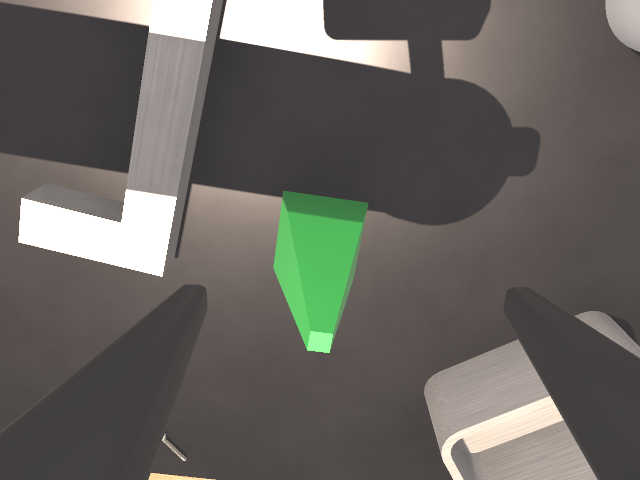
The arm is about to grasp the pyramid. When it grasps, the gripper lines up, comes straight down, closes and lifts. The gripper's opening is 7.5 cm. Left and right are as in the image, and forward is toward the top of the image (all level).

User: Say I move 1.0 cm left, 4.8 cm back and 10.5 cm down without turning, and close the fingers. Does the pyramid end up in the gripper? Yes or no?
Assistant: Yes
